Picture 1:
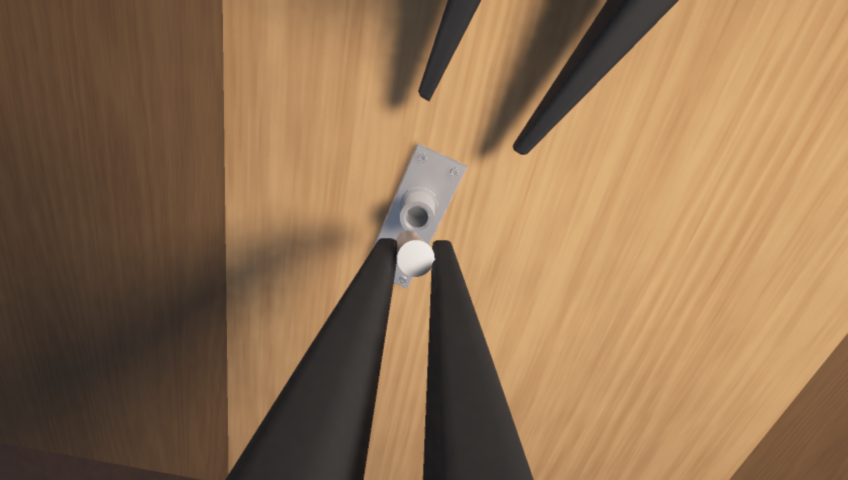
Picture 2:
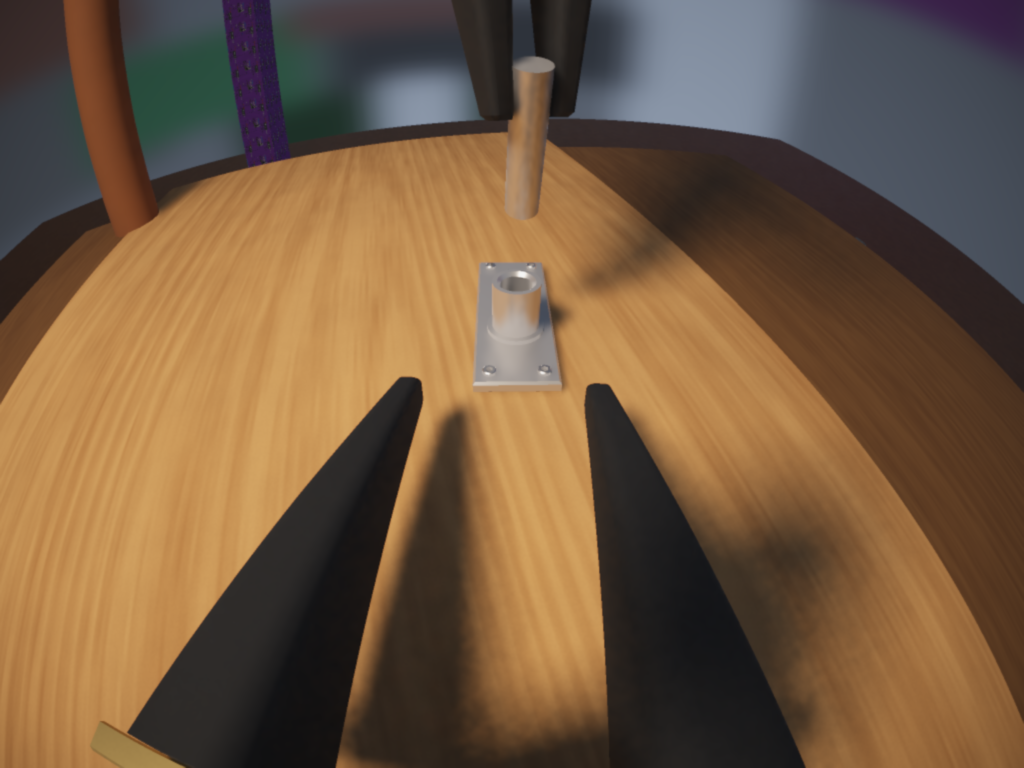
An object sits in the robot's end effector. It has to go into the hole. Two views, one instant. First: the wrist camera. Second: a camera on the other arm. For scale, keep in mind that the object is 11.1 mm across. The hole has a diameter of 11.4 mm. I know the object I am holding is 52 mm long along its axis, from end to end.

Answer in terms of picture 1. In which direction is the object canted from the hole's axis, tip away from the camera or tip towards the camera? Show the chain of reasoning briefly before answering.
If it were straight, the object would be seen about 24° from end-on
It's seen about 6° from end-on
Its tail end leans 24 - 6 = 18° towards the camera, so its tip points away from the camera
Answer: away
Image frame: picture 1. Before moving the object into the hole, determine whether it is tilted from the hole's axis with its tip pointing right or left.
left
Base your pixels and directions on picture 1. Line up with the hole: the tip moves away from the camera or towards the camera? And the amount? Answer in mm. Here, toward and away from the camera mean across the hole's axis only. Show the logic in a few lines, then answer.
Picture 1: tip at (408, 243), hole at (417, 218)
Picture 2: tip at (521, 208), hole at (516, 281)
Let g be the gap along the axis, d the offset away from picture 1's camera, and s the offset to the right in picture 1
s ≈ -1.9 mm
In picture 1 it looks 11.5 mm out along the axis: 0.34 g + 0.94 d + 0.01 s = 11.5
In picture 2 it looks 24.3 mm out along the axis: 0.86 g + 0.49 d - 0.15 s = 24.3
Solving: g = 26.4 mm, d = 2.7 mm
Answer: 2.7 mm towards
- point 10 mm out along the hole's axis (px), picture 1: (415, 224)
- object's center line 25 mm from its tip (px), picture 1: (411, 249)
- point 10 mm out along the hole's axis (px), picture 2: (517, 256)
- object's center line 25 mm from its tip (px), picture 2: (526, 146)
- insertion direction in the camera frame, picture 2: [-0.02, 0.73, 0.68]
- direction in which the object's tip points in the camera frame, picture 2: [-0.05, 0.46, 0.89]
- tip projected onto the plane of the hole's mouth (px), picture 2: (519, 276)
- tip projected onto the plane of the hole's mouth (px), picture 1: (412, 222)
